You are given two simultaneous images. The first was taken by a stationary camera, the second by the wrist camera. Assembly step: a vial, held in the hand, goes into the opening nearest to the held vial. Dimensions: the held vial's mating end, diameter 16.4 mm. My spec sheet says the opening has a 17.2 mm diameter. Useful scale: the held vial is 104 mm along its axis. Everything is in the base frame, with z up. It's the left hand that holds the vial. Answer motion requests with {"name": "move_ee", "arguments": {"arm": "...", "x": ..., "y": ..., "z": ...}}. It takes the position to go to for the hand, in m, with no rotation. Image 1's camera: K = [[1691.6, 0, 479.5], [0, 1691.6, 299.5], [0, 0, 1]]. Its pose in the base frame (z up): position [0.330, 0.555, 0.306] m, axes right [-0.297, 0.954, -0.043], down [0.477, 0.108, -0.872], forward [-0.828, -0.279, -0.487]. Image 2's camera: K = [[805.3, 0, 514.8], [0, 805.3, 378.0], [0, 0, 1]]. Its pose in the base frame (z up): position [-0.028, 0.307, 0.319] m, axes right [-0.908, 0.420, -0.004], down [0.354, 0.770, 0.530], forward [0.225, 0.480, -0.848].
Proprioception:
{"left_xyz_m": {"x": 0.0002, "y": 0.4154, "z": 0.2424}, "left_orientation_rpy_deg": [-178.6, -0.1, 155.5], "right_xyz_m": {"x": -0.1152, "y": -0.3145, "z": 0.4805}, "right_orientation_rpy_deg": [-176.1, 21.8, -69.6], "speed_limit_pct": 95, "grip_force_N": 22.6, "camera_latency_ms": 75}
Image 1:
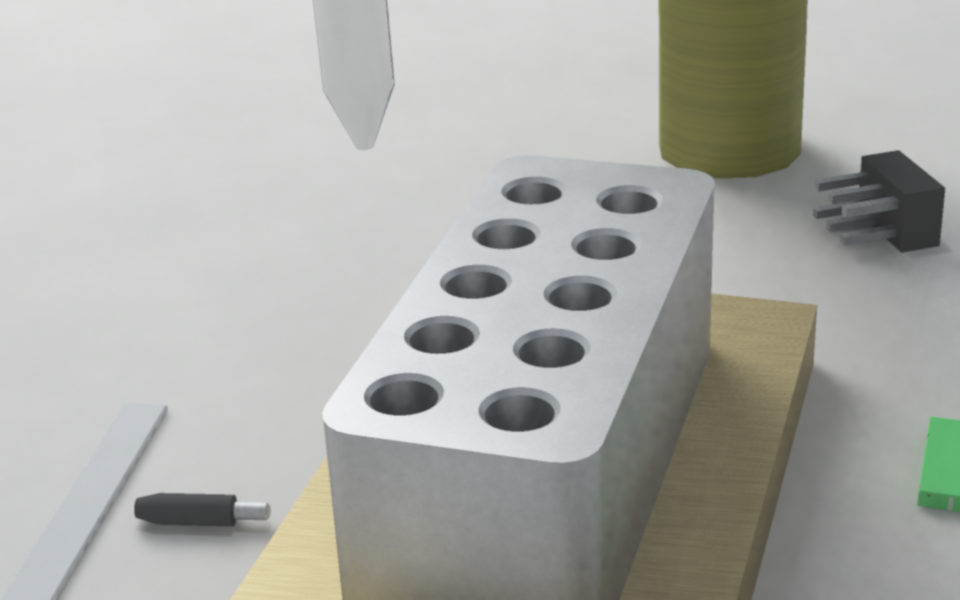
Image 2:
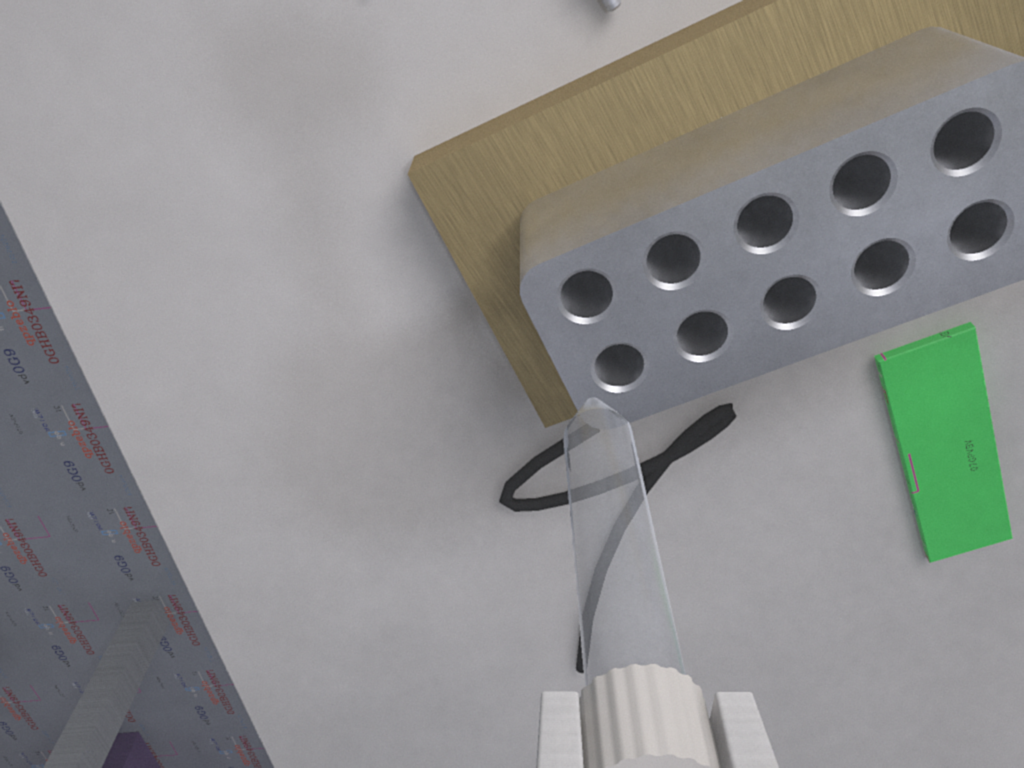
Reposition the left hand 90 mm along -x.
{"name": "move_ee", "arguments": {"arm": "left", "x": -0.0898, "y": 0.4154, "z": 0.2424}}
